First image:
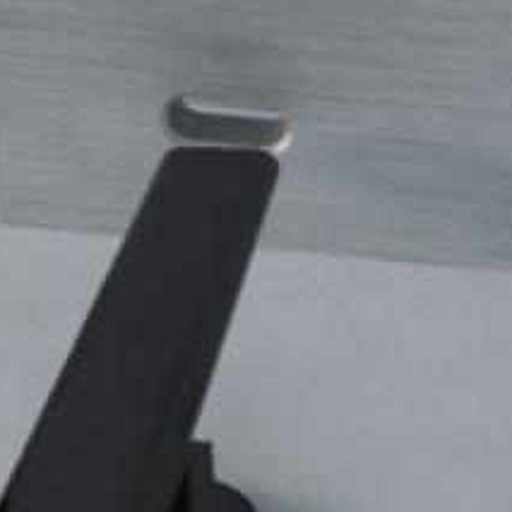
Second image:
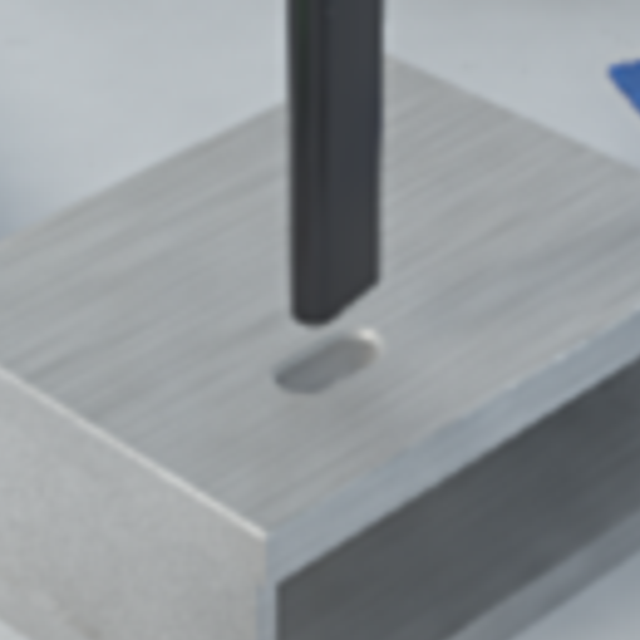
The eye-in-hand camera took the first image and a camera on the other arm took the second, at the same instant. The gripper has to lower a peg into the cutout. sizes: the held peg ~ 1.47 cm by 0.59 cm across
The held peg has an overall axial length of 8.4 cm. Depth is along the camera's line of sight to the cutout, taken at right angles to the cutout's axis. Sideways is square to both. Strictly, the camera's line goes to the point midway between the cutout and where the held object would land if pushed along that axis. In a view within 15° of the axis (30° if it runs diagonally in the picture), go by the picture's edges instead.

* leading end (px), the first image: [220, 167]
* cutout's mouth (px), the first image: [226, 125]
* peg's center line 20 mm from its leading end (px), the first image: [176, 275]
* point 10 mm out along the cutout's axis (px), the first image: [211, 169]
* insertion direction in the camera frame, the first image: [0.01, -0.46, 0.89]
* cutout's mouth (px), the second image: [328, 360]
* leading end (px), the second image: [335, 294]
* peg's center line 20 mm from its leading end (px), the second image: [335, 157]
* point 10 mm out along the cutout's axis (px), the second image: [329, 292]
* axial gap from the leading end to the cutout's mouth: 9.3 mm
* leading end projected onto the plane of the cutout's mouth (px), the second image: [334, 357]
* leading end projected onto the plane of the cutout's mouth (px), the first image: [233, 126]
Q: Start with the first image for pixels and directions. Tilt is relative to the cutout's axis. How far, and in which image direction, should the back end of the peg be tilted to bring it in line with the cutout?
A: 2° to the right
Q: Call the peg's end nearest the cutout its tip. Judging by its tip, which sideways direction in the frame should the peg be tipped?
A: Left
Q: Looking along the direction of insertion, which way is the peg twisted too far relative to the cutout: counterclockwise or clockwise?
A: counterclockwise
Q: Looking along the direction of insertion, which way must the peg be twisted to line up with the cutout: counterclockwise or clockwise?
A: clockwise
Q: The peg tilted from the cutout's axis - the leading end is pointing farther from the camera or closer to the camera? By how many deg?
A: 2° closer
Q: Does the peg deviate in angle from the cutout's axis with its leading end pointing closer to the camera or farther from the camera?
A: closer
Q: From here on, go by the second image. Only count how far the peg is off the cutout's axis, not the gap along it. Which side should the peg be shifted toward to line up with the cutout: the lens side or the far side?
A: the lens side
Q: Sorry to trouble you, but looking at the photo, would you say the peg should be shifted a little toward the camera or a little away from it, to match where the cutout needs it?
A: toward
